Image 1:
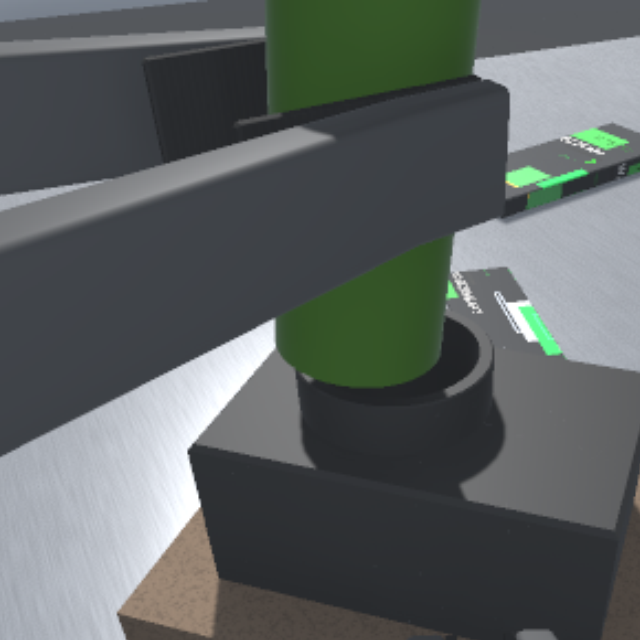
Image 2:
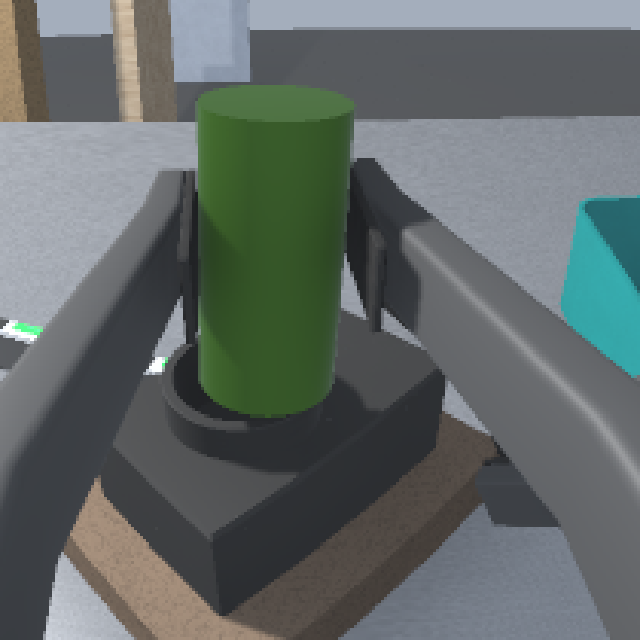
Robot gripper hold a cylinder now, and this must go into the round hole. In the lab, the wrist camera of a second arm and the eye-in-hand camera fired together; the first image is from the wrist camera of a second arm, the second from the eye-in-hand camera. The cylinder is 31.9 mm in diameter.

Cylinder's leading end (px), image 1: (359, 340)
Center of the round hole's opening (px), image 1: (394, 350)
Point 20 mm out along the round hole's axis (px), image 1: (391, 259)
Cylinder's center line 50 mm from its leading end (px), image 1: (371, 56)
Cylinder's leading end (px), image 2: (266, 375)
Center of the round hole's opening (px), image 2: (241, 373)
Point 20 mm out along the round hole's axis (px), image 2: (237, 312)
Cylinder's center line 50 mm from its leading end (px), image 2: (273, 180)
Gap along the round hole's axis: 0.9 cm
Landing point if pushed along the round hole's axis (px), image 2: (267, 401)
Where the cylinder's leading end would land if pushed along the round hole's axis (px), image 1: (361, 380)
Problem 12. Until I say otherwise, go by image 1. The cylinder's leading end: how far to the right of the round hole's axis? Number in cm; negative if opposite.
-0.7
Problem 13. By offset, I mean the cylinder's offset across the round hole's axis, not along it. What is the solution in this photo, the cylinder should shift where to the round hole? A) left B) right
B
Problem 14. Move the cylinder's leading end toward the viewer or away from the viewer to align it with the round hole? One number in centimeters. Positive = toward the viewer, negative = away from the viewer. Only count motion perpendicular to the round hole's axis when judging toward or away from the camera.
-1.1
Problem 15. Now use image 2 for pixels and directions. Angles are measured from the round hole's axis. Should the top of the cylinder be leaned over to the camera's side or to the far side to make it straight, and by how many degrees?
To the camera's side, 5 degrees.
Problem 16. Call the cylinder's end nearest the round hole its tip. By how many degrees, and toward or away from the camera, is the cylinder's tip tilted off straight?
5 degrees, toward the camera.
